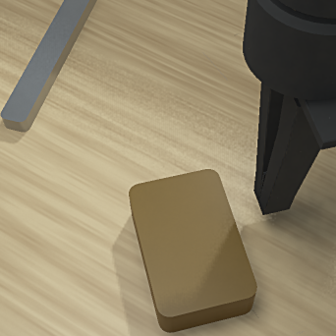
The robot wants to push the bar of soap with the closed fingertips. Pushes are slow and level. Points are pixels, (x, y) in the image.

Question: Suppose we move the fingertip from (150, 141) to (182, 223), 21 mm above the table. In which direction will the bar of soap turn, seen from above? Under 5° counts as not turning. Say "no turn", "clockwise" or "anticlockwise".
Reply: no turn

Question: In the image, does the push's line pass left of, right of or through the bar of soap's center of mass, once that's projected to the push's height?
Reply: Through it

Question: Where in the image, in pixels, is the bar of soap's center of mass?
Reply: (190, 247)
